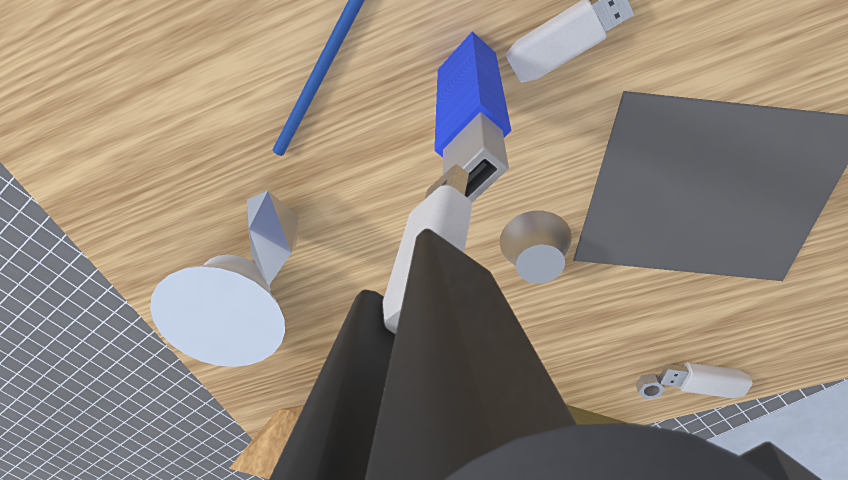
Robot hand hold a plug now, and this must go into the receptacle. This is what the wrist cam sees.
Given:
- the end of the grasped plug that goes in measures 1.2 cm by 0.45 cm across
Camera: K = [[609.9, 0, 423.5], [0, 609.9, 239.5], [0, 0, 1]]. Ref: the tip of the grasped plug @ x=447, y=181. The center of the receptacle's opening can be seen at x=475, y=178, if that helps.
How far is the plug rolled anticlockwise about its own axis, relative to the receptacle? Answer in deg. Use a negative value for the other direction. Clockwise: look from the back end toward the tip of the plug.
+1

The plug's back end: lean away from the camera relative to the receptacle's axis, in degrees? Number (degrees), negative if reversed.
+6

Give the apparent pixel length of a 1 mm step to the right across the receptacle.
3.7

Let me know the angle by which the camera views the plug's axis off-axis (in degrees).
37

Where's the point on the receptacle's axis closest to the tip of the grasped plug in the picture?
x=476, y=194

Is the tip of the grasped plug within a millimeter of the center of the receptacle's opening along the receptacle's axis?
no

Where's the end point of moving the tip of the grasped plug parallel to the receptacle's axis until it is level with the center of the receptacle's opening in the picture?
x=447, y=166

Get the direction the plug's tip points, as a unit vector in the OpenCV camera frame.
[0.17, -0.66, 0.73]

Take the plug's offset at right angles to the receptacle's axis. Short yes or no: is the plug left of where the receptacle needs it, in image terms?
Yes

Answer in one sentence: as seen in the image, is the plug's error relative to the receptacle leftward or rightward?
Its error is leftward.

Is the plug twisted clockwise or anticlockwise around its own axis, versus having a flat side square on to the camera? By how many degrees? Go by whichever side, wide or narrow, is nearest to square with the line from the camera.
29° clockwise

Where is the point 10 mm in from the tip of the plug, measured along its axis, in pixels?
x=441, y=205

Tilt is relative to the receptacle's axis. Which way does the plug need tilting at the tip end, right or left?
Left

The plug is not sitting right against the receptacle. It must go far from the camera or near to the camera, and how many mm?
Far from the camera, by 4.2 mm.

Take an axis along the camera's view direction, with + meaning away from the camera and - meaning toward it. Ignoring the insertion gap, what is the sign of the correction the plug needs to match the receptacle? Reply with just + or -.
+
